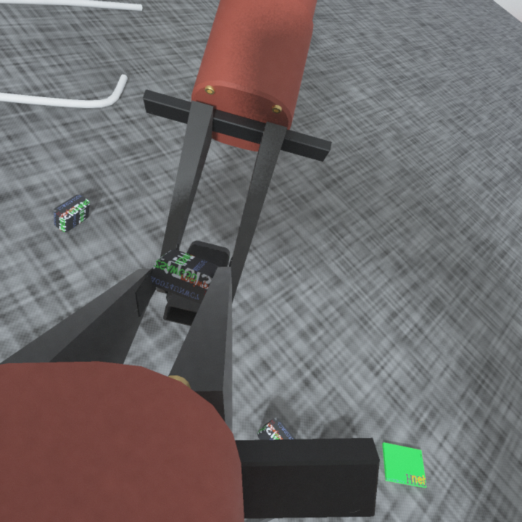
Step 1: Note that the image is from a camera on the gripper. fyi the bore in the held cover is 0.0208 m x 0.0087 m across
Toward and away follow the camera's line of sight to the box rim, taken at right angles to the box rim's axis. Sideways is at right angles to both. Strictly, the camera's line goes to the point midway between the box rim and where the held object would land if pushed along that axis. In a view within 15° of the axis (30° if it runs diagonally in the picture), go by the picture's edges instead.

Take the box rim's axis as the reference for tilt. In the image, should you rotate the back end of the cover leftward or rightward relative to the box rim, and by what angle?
Rightward, 8°
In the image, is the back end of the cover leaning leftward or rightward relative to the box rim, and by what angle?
Leftward, 8°
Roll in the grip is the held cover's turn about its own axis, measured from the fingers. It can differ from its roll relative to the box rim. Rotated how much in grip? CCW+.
-21°
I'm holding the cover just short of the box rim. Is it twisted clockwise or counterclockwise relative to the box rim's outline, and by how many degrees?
Clockwise, 5 degrees.
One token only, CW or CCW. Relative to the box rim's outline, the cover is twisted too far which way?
CW
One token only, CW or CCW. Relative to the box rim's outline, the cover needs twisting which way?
CCW
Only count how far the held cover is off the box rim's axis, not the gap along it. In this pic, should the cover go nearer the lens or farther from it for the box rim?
Farther
